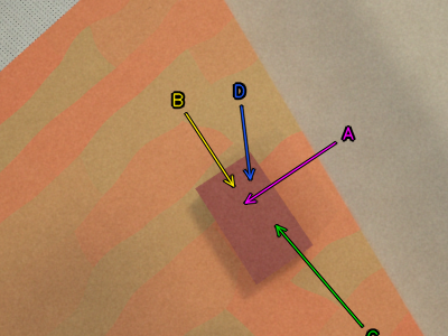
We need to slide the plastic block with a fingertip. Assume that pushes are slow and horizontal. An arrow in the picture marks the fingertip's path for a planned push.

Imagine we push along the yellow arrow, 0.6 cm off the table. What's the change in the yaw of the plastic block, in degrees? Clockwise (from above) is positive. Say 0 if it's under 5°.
0
